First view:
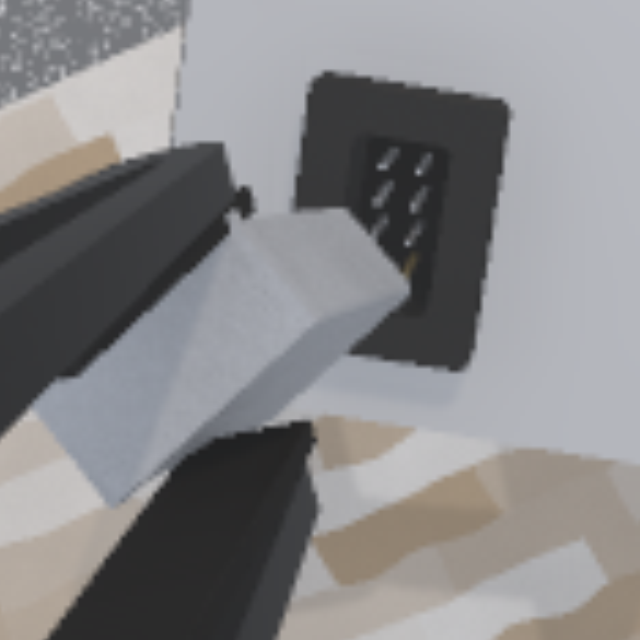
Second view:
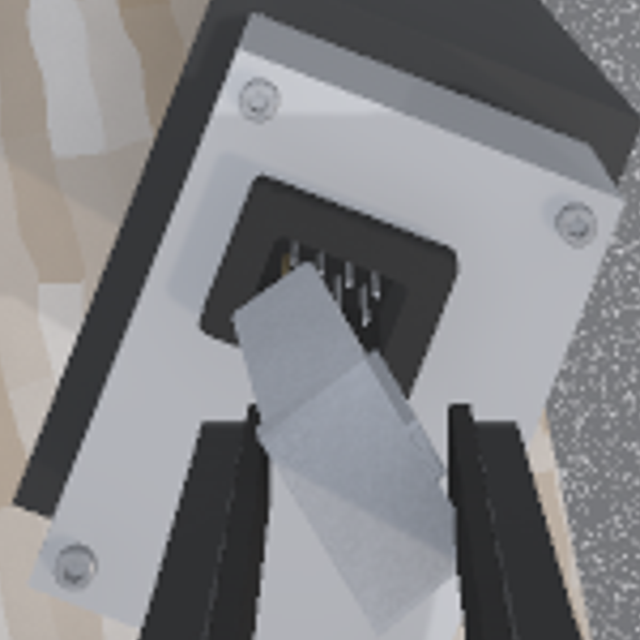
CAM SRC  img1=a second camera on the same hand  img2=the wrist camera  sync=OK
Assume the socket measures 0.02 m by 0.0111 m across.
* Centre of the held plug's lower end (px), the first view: (303, 314)
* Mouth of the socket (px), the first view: (390, 226)
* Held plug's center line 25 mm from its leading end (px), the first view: (189, 350)
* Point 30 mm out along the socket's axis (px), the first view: (337, 304)
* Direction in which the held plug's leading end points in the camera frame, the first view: [0.15, 0.05, 0.99]
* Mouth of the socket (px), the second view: (329, 297)
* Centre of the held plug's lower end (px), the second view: (312, 357)
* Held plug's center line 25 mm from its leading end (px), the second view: (361, 473)
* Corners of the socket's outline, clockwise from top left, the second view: (277, 234), (410, 286), (381, 360), (248, 309)
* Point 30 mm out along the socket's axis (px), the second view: (326, 428)
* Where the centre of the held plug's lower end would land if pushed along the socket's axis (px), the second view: (316, 262)
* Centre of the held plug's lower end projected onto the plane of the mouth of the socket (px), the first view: (351, 250)
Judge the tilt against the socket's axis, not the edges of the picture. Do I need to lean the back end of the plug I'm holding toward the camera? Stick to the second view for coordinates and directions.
No.
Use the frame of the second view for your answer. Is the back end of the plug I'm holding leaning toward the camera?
Yes.
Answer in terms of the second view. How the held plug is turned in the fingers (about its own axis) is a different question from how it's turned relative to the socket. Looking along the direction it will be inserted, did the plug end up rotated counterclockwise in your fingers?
Yes
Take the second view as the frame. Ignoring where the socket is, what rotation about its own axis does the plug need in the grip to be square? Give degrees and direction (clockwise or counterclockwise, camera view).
31° clockwise
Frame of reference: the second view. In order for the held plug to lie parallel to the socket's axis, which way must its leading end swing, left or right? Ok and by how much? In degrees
Right, 12°
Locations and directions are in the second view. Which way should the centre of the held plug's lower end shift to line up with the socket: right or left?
Right
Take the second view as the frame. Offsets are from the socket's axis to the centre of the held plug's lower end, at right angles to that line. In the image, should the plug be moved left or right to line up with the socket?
Right
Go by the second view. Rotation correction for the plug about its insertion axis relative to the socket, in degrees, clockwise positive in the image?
-38
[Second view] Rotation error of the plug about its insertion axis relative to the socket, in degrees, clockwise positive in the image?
+38
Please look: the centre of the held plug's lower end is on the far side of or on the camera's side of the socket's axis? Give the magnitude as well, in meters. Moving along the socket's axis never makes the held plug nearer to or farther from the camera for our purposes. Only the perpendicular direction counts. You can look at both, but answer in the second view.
Camera's side, 0.0048 m
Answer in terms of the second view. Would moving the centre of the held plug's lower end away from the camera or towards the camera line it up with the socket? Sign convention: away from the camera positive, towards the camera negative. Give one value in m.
0.0048
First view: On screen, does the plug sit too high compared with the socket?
No
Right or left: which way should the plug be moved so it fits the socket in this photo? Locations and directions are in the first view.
right
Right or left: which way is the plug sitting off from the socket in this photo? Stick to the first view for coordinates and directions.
left
